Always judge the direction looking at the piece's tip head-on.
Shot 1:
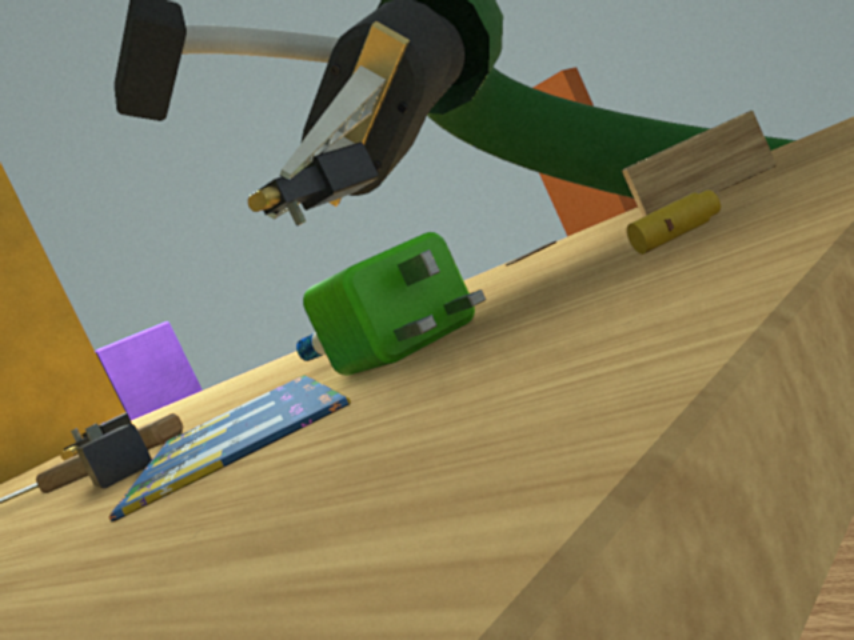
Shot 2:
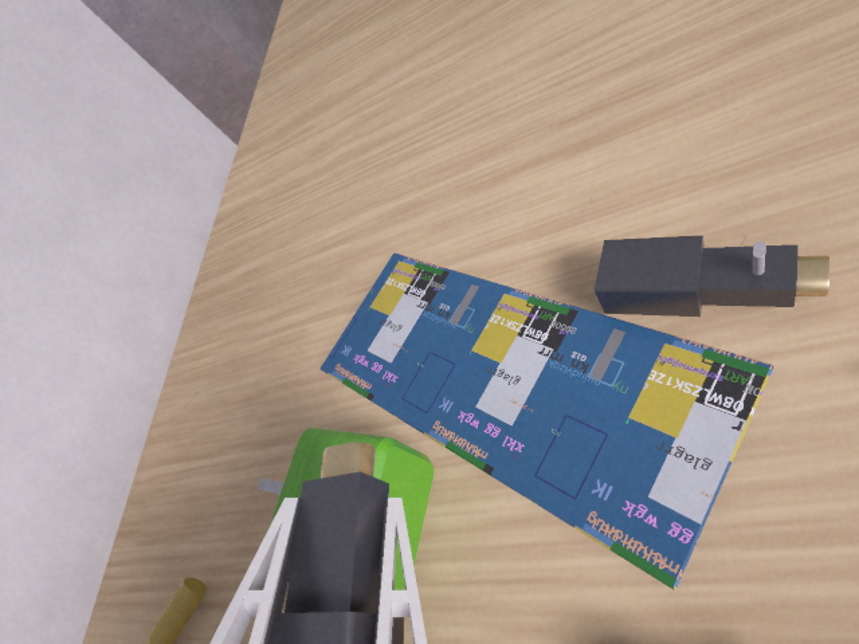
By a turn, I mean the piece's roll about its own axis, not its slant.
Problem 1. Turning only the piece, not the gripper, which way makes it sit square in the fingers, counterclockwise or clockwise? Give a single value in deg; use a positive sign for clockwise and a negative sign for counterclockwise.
-29
